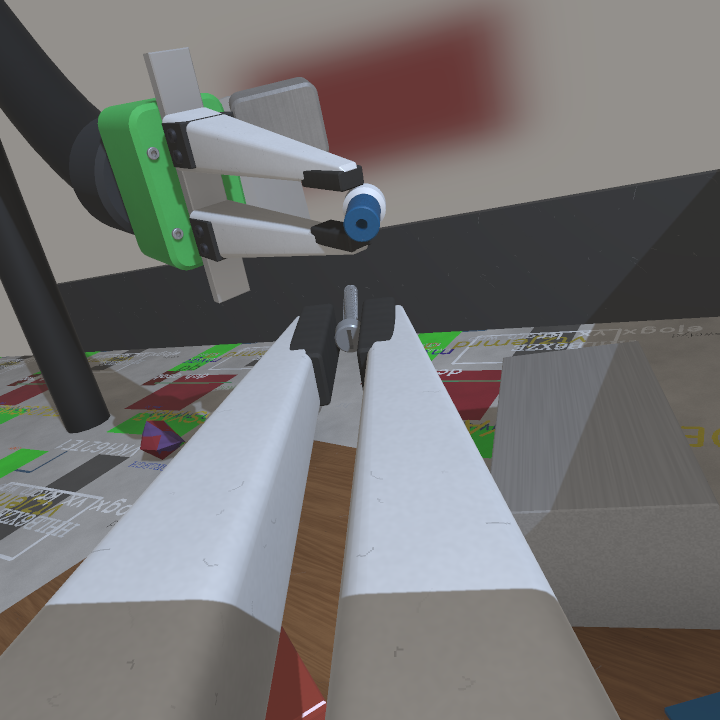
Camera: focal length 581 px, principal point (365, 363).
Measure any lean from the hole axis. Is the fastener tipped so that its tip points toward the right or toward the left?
Its tip points toward the left.
